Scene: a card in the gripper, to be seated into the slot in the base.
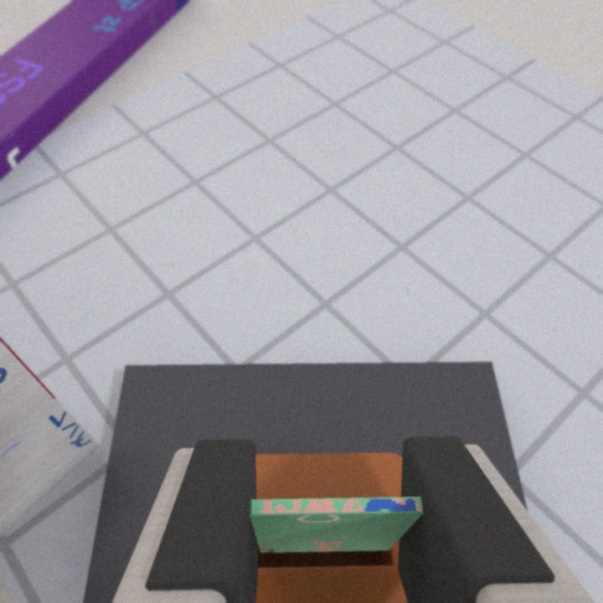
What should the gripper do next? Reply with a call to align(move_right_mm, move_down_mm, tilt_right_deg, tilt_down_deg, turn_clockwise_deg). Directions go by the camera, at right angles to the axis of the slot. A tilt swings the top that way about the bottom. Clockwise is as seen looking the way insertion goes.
align(0.0, 1.1, 0, 0, 0)
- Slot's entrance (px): (324,553)
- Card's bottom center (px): (324,545)
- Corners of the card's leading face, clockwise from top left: (261,540), (387,538), (388,550), (260,552)
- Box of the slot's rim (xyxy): [255, 540, 393, 567]
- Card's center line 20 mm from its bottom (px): (331,523)
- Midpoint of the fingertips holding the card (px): (328,508)
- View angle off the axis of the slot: 9 degrees
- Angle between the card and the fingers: 45 degrees
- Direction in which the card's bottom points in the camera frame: [-0.02, 0.55, 0.83]

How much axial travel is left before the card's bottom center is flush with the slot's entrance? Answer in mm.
Can't tell exactly from nearly end-on: about 0 to 9 mm. A side view would settle it.
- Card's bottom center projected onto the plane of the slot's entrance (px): (324,547)
